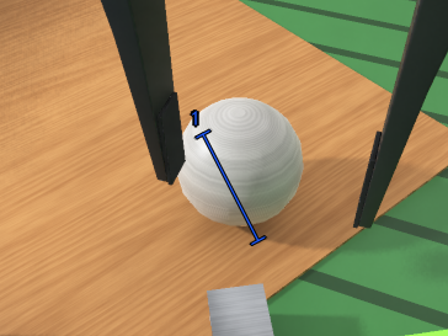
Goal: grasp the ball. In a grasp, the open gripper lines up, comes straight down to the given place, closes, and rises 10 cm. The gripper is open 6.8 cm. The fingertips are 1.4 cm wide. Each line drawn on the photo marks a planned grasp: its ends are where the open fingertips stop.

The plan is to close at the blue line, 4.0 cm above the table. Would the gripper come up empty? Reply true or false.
true
